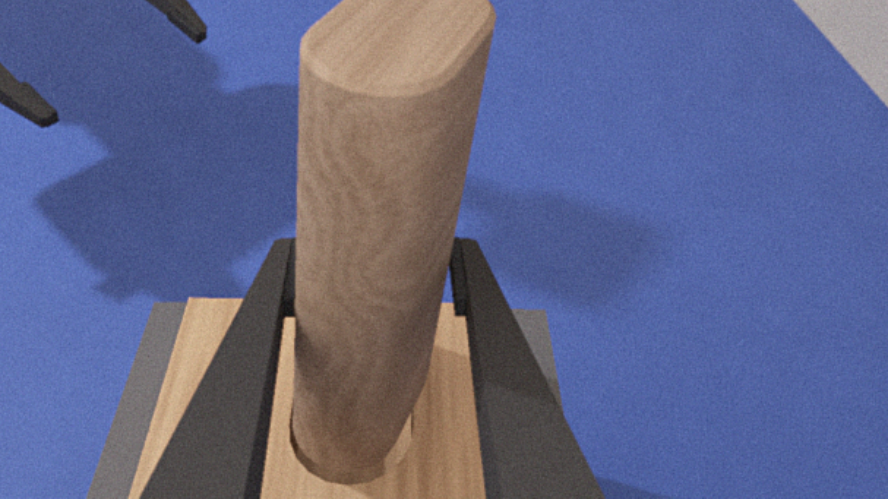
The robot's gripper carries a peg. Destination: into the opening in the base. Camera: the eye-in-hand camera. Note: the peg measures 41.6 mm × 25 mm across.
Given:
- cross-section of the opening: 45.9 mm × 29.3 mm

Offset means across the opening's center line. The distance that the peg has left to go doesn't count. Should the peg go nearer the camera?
No
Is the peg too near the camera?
Yes
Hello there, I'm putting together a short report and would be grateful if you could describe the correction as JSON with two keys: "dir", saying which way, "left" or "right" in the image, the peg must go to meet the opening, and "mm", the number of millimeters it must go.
{"dir": "left", "mm": 2}
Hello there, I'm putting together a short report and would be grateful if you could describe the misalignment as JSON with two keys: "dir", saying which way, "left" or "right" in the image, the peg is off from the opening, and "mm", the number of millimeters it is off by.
{"dir": "right", "mm": 2}
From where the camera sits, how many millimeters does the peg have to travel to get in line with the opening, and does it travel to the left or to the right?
2 mm, to the left
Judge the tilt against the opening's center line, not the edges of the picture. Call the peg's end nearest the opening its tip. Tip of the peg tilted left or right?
Left
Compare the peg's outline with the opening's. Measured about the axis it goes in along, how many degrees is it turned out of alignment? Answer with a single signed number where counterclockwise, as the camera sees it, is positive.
-24 degrees
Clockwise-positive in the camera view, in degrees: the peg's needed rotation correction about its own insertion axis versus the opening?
-24°
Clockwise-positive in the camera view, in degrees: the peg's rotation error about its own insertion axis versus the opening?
24°
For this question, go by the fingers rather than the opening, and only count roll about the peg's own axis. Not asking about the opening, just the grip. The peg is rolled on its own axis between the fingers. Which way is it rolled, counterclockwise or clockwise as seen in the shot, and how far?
Clockwise, 26°
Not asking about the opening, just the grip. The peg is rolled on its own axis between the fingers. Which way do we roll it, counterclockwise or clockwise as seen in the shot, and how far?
Counterclockwise, 26°
